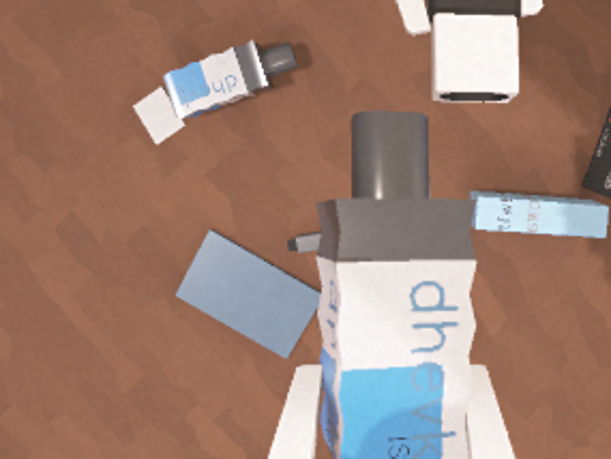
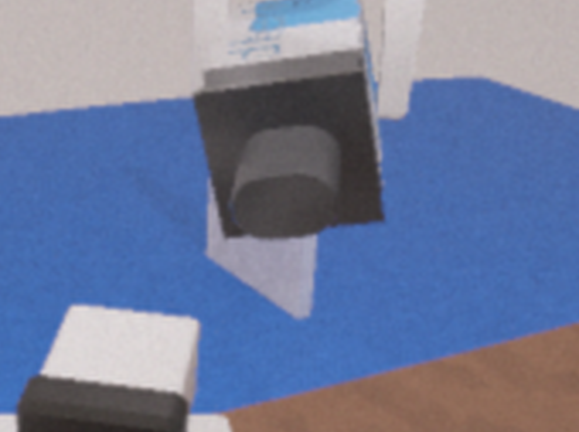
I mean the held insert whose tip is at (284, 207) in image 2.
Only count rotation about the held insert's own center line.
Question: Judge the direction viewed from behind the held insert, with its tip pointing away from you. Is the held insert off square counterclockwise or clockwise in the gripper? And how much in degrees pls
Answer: 14.2° clockwise
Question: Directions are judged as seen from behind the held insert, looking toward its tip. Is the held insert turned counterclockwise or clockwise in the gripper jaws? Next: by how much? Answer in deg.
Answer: 14.2° clockwise
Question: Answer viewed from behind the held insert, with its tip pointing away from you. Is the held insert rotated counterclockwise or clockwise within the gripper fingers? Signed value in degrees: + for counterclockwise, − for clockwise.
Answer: -14.2
